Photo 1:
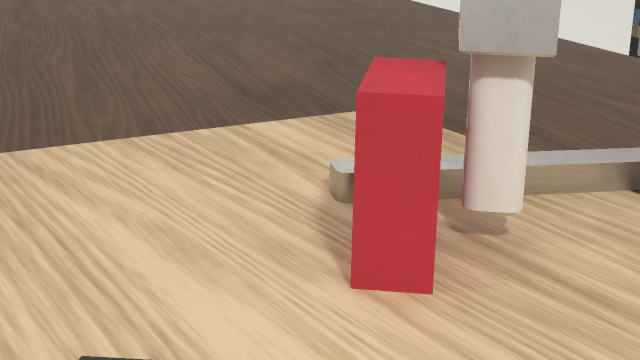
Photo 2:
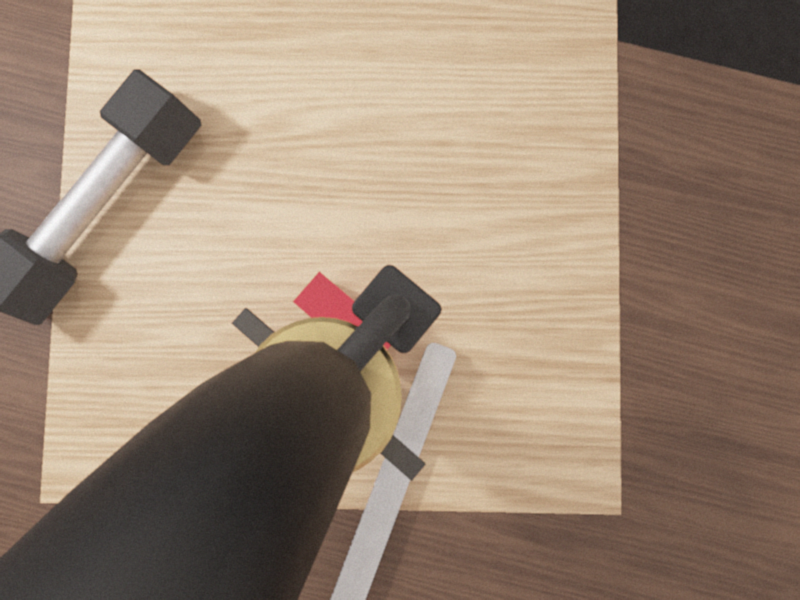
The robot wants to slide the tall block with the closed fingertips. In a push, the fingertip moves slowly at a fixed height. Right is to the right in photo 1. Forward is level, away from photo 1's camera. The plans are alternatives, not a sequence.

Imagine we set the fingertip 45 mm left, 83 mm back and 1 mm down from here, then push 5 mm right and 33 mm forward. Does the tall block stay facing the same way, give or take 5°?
Yes

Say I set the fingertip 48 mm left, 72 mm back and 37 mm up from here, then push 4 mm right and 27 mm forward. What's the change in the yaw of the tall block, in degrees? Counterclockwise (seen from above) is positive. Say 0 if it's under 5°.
0

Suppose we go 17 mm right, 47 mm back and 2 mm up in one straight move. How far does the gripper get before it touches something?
All the way

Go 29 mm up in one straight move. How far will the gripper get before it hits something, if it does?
All the way

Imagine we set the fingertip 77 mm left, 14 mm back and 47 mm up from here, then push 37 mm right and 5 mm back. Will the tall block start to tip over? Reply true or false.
true

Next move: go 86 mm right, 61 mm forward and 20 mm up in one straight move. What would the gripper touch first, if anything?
Nothing
